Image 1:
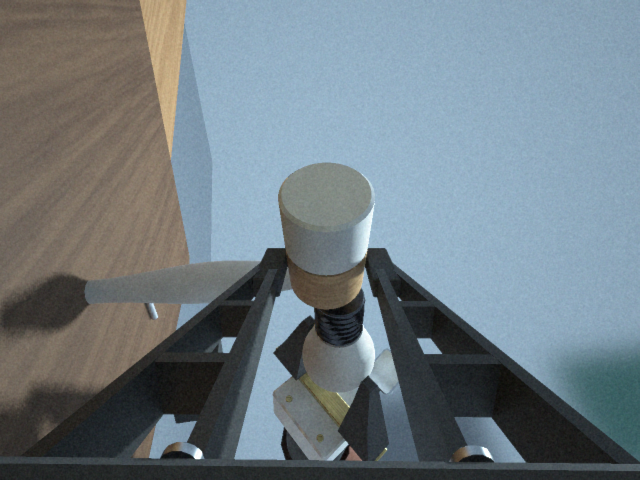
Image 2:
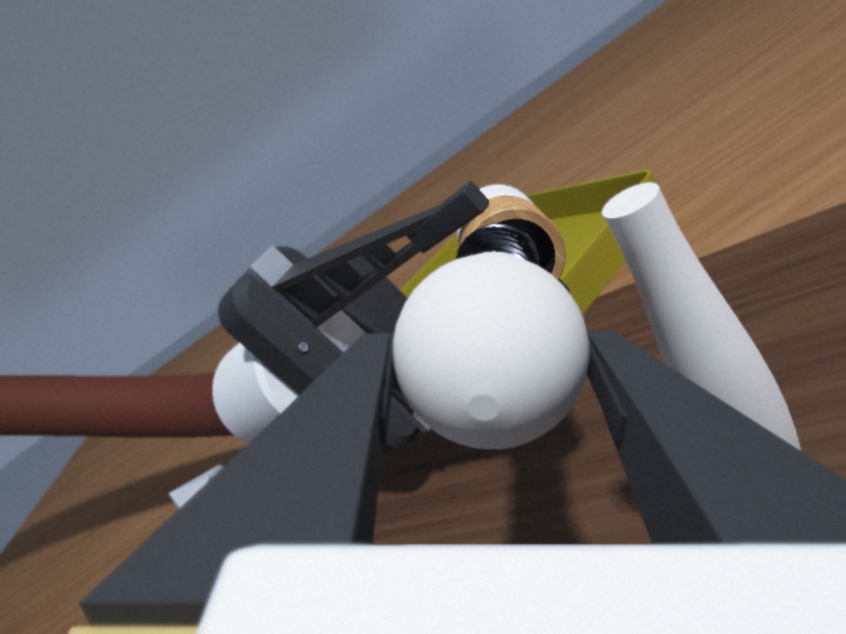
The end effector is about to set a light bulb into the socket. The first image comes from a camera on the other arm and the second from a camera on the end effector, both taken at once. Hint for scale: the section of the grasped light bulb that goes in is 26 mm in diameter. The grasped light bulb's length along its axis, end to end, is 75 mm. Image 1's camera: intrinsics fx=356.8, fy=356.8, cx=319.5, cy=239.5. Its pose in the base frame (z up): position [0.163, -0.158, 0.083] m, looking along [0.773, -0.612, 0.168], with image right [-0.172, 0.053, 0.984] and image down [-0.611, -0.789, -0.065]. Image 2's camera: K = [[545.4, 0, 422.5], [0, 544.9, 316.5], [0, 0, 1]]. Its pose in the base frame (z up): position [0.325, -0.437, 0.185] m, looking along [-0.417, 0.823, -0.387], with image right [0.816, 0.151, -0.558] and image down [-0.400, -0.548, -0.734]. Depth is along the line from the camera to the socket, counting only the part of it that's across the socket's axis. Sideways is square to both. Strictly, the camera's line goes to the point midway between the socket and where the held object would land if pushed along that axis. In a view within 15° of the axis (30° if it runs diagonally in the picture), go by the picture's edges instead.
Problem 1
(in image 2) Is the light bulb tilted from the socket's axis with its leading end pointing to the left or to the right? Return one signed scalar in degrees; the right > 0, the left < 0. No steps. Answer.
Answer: 9.9
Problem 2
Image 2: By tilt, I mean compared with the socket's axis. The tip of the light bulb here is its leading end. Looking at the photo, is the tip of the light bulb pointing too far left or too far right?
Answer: It's pointing too far right.
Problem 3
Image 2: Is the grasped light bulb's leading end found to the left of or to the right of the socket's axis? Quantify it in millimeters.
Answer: Left, 4.9 mm
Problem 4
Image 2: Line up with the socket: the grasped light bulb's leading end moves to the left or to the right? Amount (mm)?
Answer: Right, 4.9 mm
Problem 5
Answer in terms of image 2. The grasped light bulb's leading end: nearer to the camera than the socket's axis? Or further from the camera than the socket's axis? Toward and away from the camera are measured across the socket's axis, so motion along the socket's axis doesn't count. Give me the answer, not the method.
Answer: Nearer
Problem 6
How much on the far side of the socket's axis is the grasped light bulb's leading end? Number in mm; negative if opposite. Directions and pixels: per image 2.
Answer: -5.2
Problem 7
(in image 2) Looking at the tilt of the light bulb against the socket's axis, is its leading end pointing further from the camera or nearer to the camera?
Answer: Nearer
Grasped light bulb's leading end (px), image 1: [339, 295]
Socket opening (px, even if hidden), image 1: [326, 277]
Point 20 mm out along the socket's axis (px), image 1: [326, 297]
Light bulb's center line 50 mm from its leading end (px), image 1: [338, 350]
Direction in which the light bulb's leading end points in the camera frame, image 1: [-0.03, -0.75, -0.67]
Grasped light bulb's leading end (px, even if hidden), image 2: [497, 261]
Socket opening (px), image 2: [513, 259]
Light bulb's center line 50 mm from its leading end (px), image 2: [489, 342]
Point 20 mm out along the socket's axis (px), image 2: [523, 277]
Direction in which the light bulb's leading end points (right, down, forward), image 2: [0.16, -0.46, 0.88]
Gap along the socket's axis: 11.7 mm
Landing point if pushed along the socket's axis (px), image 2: [493, 252]
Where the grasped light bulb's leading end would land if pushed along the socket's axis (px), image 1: [340, 282]
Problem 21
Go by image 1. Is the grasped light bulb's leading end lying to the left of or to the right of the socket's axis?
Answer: Right
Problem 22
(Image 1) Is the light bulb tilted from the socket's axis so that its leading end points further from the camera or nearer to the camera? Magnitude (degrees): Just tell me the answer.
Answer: Further, 10.0 degrees
